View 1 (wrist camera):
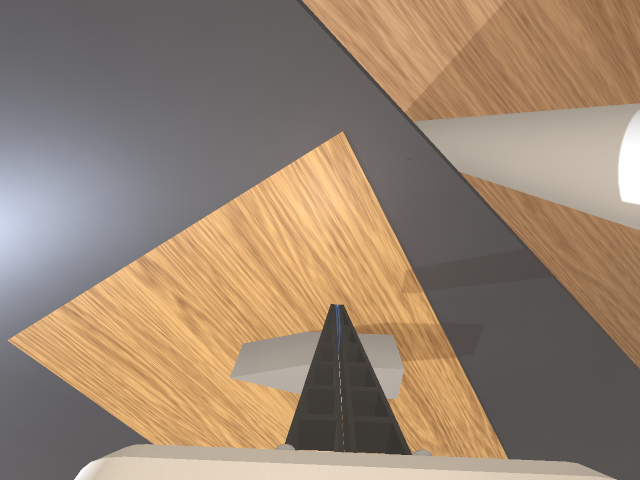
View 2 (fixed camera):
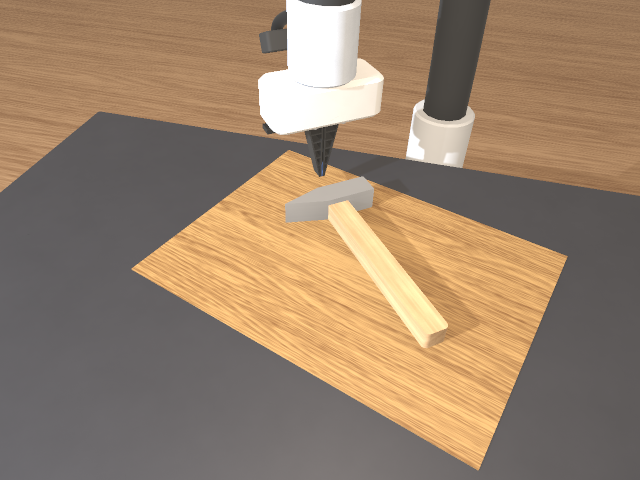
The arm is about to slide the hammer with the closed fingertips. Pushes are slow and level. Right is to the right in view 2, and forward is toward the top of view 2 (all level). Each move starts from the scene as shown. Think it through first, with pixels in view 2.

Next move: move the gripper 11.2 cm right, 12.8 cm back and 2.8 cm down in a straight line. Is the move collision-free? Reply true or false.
Path of the gripper's tip: (319, 172) to (422, 265)
Height above the table: 2.2 cm to -0.6 cm
After 2.7 cm, a finger hits the hammer at (334, 183).
Answer: false

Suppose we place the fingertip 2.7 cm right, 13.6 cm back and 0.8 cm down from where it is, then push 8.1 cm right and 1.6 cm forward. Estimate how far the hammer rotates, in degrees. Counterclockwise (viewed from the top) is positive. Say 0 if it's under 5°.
Center of mass: (340, 206)
Path: (344, 255) to (420, 246)
Looking along the push, its line passes 8.1 cm right of the center of mass.
Pushing on the right turns it counterclockwise.
Answer: 36
